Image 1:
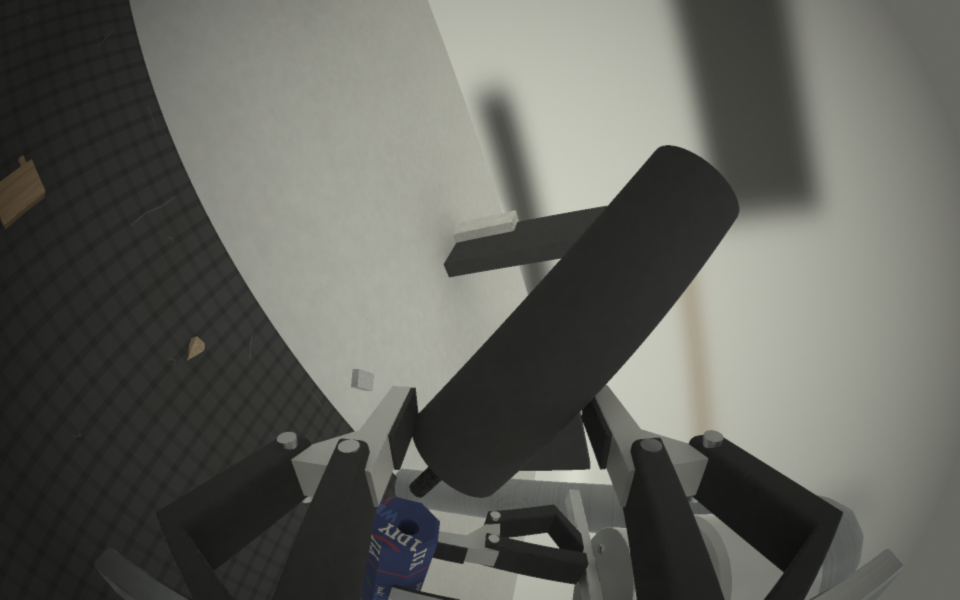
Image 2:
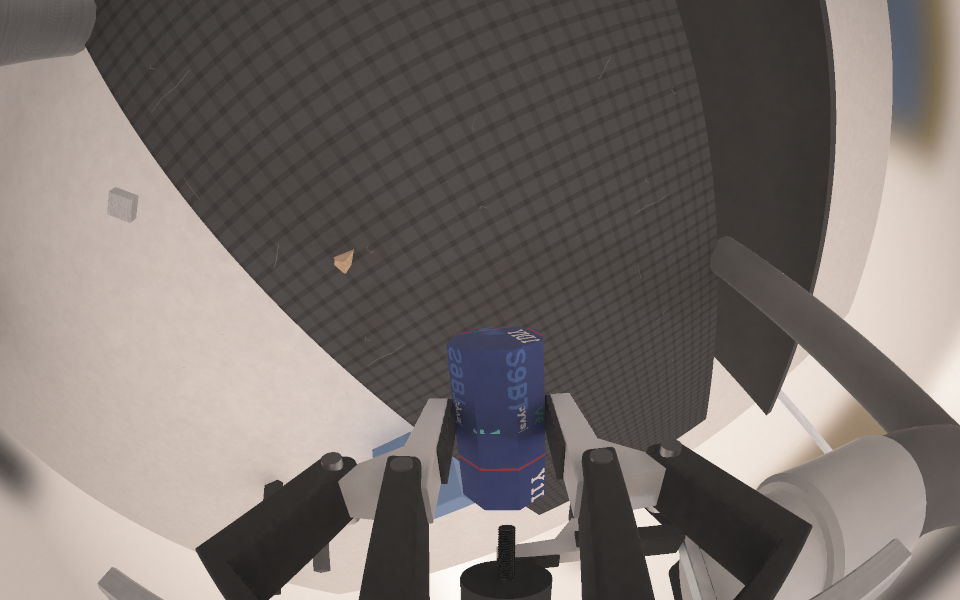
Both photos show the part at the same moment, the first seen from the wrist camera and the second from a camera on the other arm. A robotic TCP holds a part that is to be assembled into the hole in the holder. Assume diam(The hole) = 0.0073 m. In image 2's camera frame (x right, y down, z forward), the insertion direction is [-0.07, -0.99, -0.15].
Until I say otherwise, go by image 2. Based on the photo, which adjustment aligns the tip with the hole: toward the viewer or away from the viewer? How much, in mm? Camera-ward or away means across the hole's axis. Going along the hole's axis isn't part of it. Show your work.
Image 2: tip at [506, 527], hole at [512, 492]
Image 1: tip at [416, 490], hole at [408, 527]
Let g be the gap along the axis, d the offset away from image 2's camera, and s the offset to the right in image 2
s ≈ -2.2 mm
In image 2 it looks 12.4 mm out along the axis: 0.78 g - 0.63 d - 0.01 s = 12.4
In image 1 it looks -0.4 mm across the axis (right is positive): -1.0 d - 0.05 s = -0.4
Solving: g = 16.3 mm, d = 0.5 mm
Final answer: toward, 0.5 mm

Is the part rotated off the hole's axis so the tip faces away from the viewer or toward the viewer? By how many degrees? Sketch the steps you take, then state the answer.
Tip at [506, 527]
20 mm back along its center line: [506, 576]
If it were straight, that would be at [508, 563]
The difference has a component of 16.7 px toward the viewer
At about 2.0 px/mm, that's 16.7 / 2.0 = 8.4 mm
Its back end leans asin(8.4 / 20) = 25° that way, so its tip points away from the viewer
Final answer: away, 25 degrees

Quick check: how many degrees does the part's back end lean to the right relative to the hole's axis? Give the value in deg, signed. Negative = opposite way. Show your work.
Tip at [506, 527]
20 mm back along its center line: [506, 576]
If it were straight, that would be at [508, 563]
The difference has a component of 3.0 px to the left
At about 2.82 px/mm, that's 3.0 / 2.82 = 1.1 mm
Its back end leans asin(1.1 / 20) = 3° that way, so its tip points to the right
Final answer: -3
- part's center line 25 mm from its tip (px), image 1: [467, 443]
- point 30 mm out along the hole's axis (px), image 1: [424, 463]
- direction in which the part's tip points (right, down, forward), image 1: [-0.65, 0.75, 0.15]
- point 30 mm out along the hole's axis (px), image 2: [514, 553]
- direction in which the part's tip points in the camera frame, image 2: [0.00, -0.96, 0.28]
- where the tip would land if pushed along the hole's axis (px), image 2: [505, 491]
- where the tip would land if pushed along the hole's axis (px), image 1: [408, 522]

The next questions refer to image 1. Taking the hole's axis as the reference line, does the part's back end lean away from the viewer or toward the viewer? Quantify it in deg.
away, 2 degrees

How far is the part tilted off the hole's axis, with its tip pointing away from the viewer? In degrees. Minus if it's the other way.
-2
